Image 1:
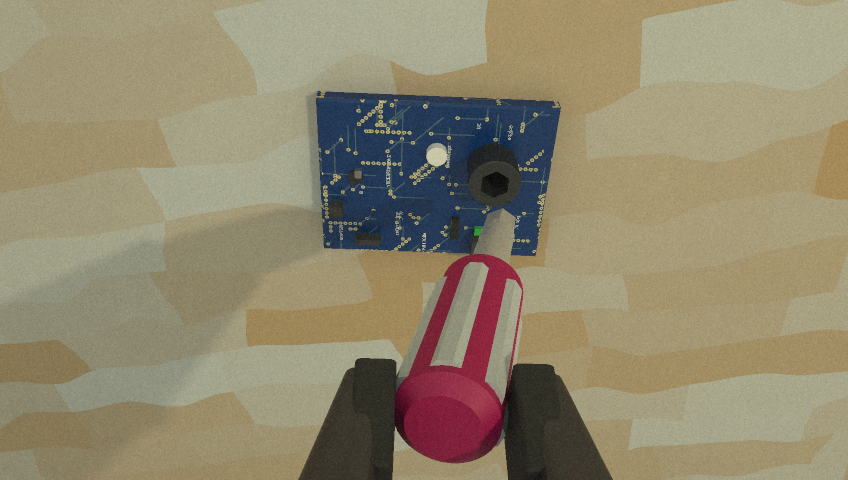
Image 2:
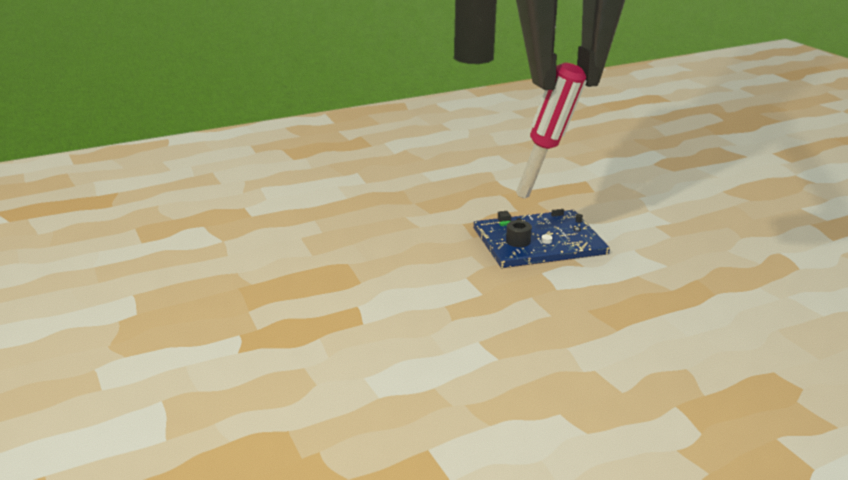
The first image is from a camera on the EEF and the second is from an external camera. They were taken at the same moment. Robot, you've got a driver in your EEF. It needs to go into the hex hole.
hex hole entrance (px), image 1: (495, 184)
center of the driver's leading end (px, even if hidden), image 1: (501, 222)
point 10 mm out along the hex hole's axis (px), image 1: (497, 200)
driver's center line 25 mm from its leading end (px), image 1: (491, 256)
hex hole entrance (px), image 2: (519, 225)
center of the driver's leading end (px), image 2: (522, 195)
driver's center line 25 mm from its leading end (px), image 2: (534, 165)
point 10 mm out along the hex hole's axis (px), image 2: (520, 212)
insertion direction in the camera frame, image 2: [-0.01, 0.88, 0.47]
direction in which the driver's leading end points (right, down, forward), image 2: [-0.26, 0.78, 0.56]
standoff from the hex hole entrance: 24.5 mm
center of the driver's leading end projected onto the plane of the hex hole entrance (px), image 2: (520, 226)
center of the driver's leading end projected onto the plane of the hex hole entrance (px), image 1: (494, 182)

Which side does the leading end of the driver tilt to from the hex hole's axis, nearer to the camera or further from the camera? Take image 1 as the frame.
further

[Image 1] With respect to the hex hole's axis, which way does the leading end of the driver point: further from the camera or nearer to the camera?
further

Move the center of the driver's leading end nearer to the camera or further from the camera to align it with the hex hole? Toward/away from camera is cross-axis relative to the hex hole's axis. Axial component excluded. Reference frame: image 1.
further

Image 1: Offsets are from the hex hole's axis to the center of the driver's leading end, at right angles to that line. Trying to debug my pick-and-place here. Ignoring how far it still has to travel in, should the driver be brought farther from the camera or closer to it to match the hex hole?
Farther

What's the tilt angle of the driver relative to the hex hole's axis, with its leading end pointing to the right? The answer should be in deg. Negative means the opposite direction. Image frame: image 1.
+9

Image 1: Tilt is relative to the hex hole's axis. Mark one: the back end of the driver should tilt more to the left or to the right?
right

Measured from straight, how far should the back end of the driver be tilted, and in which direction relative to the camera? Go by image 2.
5°, away from the camera

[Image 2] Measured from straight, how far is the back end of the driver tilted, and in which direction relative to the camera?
5°, toward the camera
